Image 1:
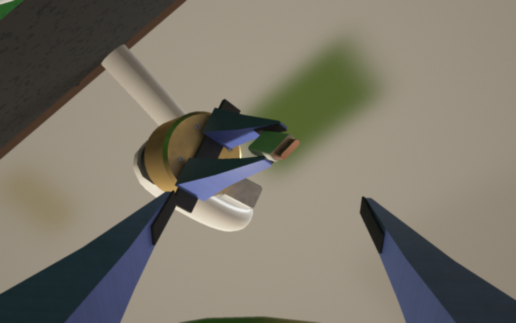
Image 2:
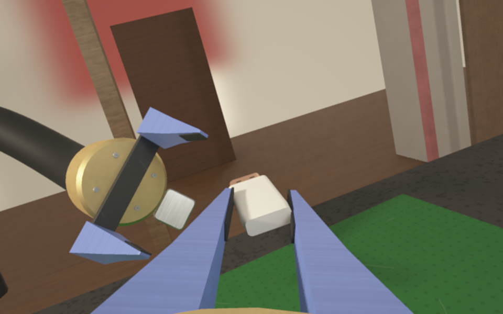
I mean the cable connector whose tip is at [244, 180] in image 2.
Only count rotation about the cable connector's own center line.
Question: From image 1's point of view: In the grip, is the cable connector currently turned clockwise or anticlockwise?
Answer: clockwise

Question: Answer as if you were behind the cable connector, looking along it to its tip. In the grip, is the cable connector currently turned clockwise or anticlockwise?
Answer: anticlockwise

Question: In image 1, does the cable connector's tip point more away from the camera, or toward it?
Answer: toward
